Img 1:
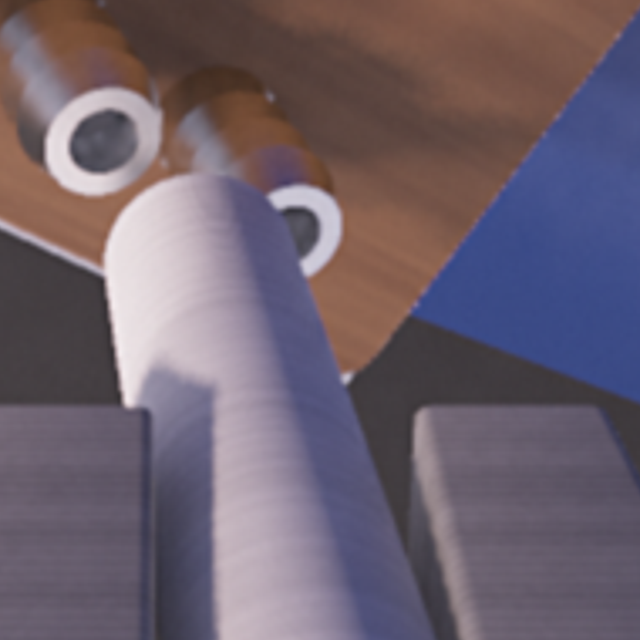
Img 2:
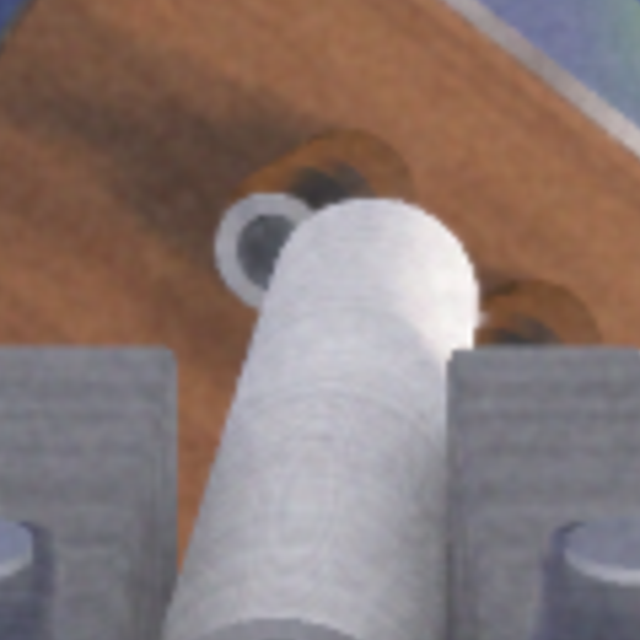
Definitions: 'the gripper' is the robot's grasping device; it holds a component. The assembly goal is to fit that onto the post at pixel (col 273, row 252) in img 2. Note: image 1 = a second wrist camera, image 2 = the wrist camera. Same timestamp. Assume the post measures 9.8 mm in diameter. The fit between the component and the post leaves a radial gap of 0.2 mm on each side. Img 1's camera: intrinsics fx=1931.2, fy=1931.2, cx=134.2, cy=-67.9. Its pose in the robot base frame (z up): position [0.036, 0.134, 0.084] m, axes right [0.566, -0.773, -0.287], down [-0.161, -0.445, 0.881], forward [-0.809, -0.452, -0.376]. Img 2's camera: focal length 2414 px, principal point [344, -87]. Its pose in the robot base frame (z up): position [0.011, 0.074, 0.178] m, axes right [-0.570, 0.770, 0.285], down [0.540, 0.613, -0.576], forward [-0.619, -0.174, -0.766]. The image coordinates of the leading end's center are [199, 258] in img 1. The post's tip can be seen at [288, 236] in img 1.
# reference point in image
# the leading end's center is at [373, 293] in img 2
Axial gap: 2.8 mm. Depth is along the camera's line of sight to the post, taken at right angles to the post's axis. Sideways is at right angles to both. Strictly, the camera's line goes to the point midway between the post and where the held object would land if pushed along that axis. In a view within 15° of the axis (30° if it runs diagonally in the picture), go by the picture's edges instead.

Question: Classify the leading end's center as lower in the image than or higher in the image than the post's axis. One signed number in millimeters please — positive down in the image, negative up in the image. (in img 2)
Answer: +1.4

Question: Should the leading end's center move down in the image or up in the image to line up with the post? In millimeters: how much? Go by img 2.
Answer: Up, 1.4 mm

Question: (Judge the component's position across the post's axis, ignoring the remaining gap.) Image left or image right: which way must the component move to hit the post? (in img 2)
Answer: Image left

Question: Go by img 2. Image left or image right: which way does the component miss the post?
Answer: Image right

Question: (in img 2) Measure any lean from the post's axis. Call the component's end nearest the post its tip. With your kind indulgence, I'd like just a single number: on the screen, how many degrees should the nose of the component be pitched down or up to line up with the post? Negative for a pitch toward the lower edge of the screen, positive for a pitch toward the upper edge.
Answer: -7°

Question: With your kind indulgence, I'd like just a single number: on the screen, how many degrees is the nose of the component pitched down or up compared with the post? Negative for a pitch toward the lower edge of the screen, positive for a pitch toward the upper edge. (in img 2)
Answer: +7°

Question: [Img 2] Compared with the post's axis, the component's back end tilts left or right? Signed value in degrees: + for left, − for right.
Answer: -12
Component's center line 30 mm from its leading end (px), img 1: [266, 525]
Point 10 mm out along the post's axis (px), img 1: [345, 318]
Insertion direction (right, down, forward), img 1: [-0.29, -0.39, 0.88]
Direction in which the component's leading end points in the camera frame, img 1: [-0.08, -0.29, 0.95]
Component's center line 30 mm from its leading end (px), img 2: [328, 526]
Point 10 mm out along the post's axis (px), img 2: [218, 292]
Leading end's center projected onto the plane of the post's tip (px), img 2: [386, 282]
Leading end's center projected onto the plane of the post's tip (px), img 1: [186, 236]

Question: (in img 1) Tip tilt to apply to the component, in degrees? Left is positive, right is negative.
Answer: +7°

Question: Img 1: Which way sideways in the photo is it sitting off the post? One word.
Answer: left

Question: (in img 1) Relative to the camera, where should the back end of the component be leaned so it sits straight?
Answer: Away from the camera

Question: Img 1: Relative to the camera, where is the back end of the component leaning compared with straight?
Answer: Toward the camera
